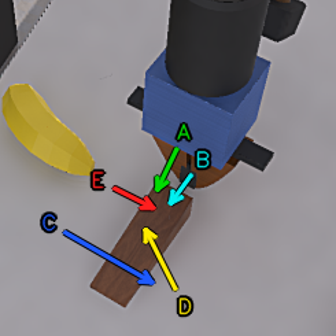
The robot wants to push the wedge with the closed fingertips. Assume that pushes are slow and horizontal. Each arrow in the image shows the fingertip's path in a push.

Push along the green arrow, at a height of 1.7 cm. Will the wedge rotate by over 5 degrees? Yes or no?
No
